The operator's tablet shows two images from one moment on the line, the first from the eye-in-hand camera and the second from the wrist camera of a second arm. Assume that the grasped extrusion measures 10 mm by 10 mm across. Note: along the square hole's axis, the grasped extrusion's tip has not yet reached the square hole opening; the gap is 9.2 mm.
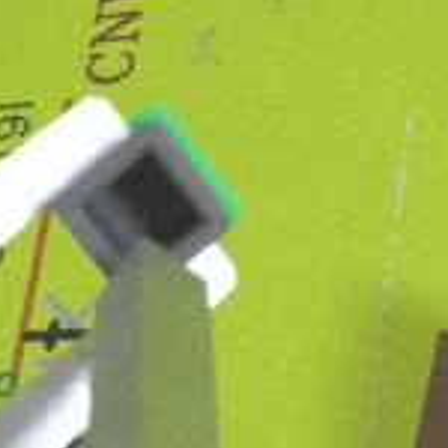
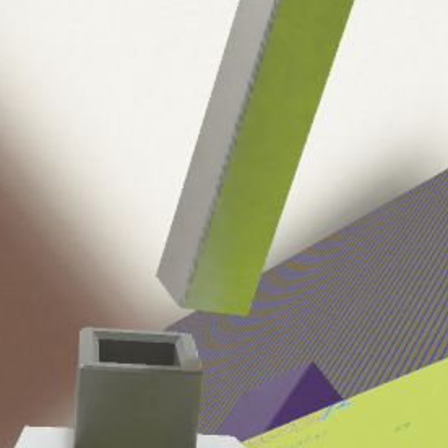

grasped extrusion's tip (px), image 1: [152, 292]
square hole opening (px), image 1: [141, 215]
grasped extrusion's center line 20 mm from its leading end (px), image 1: [151, 353]
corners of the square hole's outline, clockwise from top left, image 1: [79, 208], [149, 150], [204, 223], [134, 280]
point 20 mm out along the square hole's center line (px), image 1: [136, 230]
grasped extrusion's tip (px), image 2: [201, 294]
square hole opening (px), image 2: [139, 348]
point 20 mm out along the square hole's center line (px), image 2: [151, 204]
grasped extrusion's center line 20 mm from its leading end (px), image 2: [247, 151]
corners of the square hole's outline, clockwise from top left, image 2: [98, 332], [175, 337], [182, 364], [100, 359]
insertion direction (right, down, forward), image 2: [-0.08, 0.96, 0.25]
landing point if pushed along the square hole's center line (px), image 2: [194, 360]
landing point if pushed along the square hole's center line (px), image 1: [154, 282]
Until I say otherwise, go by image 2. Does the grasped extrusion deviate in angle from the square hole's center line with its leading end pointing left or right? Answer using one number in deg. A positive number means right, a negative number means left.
-11
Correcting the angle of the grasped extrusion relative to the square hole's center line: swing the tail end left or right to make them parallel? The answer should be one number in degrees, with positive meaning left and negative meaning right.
11
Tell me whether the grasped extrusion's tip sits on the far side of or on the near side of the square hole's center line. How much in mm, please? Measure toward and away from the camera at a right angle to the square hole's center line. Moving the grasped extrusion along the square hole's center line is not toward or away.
3.0 mm to the near side
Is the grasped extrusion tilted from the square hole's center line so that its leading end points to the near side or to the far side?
far side
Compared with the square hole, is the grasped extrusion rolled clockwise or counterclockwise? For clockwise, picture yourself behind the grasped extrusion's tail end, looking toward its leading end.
counterclockwise
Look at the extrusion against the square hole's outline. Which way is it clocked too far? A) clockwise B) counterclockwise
B
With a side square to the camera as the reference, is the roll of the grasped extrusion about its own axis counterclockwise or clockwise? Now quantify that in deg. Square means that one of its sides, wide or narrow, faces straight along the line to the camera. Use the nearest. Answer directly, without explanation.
28 degrees counterclockwise
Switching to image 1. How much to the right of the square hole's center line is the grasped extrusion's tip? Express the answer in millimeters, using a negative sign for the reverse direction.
1.5
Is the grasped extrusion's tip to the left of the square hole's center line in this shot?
no
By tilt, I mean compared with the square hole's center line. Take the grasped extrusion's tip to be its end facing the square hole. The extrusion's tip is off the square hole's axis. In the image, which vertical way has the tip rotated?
Up
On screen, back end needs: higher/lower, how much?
Higher, 12°
